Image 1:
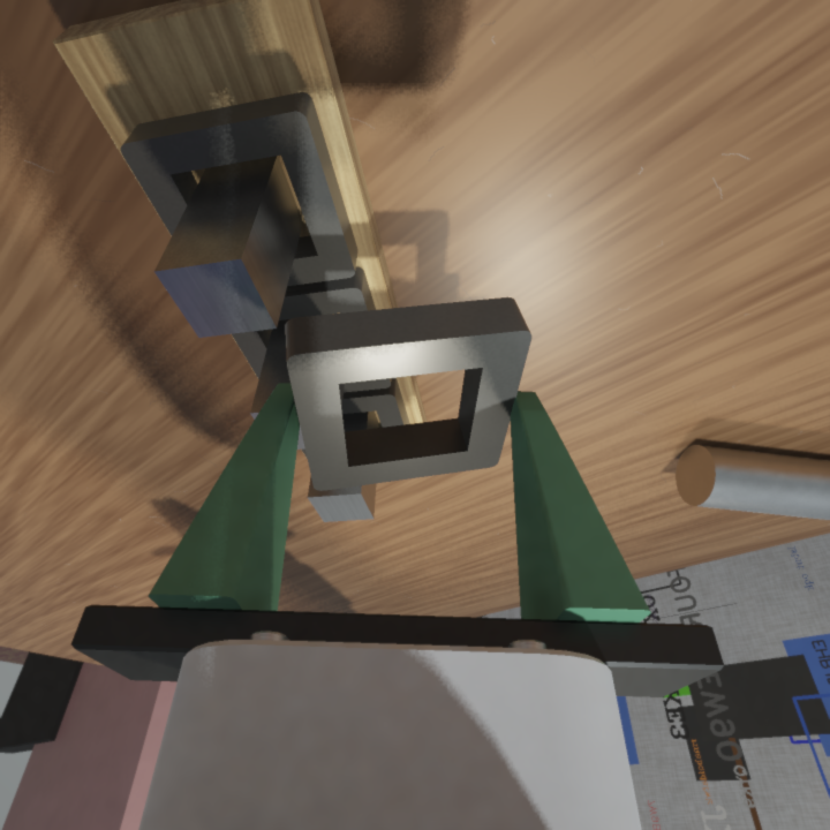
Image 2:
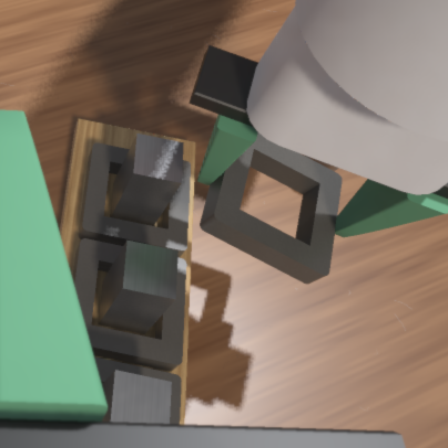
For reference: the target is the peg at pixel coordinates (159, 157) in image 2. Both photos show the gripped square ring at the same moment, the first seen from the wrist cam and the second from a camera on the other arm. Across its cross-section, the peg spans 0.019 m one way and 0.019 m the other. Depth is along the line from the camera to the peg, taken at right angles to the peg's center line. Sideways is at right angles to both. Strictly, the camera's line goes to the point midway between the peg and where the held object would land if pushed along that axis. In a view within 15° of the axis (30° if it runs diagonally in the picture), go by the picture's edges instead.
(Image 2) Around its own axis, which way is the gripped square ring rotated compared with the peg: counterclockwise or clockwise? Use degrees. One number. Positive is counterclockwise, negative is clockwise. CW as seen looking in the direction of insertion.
-12

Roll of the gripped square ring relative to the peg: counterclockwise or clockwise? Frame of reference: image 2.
clockwise

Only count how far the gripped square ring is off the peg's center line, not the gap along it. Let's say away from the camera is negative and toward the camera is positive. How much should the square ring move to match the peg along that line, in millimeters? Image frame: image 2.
-0.6 mm

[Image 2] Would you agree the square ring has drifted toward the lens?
Yes

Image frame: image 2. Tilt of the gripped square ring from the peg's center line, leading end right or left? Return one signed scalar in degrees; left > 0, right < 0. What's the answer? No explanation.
10
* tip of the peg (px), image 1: [218, 301]
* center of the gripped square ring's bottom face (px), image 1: [402, 386]
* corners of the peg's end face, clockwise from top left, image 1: [154, 271], [241, 258], [276, 328], [199, 337]
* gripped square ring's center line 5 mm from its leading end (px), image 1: [406, 403]
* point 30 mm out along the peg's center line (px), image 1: [178, 412]
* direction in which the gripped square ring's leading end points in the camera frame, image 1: [-0.17, -0.76, 0.63]
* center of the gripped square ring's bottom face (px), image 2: [264, 206]
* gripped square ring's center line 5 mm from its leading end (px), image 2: [272, 201]
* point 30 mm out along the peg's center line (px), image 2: [182, 115]
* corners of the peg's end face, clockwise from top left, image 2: [137, 133], [183, 142], [181, 183], [133, 173]
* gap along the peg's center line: 11.9 mm
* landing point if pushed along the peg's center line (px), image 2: [251, 220]
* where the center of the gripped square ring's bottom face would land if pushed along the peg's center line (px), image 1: [403, 346]

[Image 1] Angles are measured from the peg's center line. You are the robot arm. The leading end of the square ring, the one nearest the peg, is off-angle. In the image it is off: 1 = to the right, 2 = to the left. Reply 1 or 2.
2

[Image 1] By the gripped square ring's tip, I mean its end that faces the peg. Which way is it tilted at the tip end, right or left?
left

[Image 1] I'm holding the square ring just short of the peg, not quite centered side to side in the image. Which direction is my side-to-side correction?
Leftward.
